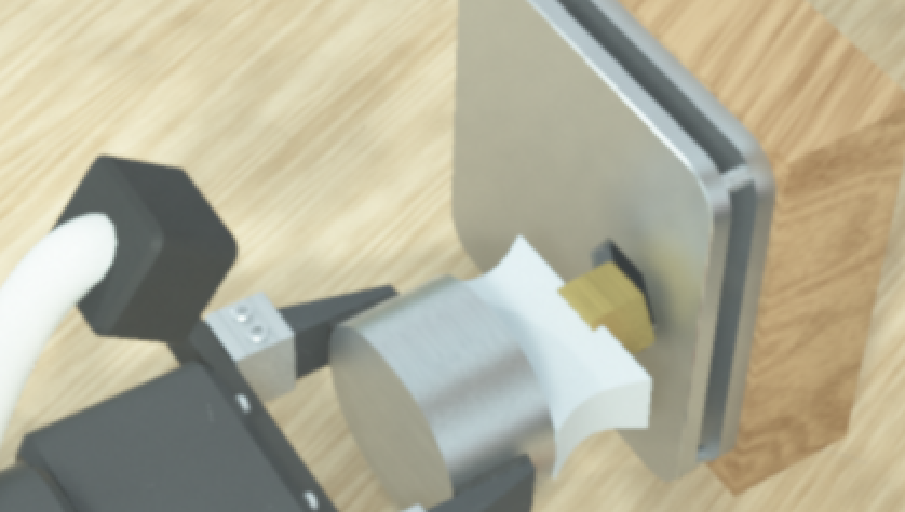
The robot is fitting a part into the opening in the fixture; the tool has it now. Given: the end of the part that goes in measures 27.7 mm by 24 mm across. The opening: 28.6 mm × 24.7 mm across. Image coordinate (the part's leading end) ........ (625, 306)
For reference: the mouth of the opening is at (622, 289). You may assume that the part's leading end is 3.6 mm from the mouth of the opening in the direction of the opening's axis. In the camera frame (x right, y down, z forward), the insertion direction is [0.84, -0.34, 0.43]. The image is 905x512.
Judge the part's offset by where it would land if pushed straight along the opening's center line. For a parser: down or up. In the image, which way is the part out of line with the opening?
down
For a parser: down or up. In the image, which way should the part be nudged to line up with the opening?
up
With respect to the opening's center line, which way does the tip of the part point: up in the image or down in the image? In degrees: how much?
Up, 2°
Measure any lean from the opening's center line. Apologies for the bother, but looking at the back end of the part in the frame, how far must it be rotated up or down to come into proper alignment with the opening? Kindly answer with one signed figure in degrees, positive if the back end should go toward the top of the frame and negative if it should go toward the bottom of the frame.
+2°
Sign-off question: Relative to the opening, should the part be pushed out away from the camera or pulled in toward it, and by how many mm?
Out away from the camera, 4.6 mm
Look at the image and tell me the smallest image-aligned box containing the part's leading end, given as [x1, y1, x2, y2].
[597, 264, 653, 349]
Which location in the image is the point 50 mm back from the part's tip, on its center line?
(467, 391)
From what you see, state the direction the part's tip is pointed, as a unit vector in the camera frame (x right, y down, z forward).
[0.82, -0.37, 0.43]
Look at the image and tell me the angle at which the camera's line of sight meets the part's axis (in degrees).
65°
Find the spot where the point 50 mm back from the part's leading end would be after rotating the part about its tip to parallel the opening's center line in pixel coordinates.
(464, 384)
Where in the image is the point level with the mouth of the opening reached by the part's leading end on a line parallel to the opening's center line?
(636, 301)
